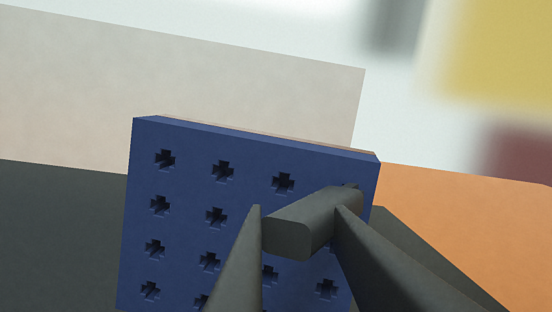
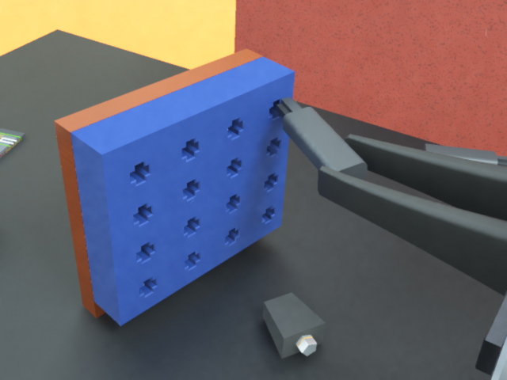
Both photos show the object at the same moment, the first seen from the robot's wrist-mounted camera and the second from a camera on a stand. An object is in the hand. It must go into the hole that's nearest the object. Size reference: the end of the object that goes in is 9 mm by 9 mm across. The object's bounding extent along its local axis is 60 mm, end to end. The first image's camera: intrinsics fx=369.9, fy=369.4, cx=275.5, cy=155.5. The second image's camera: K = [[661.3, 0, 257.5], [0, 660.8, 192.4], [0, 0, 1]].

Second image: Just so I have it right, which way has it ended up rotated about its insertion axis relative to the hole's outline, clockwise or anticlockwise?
Anticlockwise
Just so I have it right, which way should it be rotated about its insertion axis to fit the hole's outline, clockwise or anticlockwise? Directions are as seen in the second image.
Clockwise
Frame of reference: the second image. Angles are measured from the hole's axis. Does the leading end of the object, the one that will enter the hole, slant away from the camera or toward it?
away
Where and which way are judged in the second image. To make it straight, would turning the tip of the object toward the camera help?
Yes
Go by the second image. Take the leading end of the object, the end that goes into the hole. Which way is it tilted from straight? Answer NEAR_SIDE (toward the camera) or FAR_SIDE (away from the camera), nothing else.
FAR_SIDE
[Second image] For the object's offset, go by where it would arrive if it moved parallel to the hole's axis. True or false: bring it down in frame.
True
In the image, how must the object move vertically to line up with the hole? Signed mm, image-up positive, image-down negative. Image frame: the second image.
-3.6 mm
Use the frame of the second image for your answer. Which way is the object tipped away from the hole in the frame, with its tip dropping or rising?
rising
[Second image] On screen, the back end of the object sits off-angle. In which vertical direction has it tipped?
Down
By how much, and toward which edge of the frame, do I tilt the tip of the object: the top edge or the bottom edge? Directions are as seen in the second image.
13° toward the bottom edge
